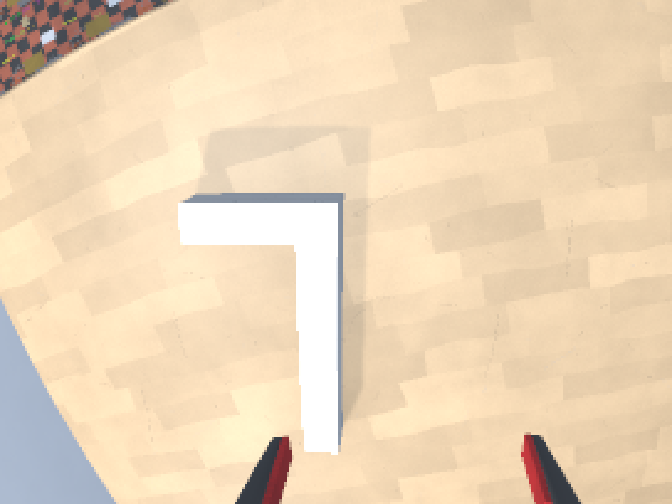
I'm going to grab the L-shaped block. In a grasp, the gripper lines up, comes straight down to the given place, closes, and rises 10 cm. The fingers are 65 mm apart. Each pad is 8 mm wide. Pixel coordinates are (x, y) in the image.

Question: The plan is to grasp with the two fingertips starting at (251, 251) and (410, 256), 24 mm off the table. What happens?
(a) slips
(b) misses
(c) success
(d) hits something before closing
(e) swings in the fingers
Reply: b
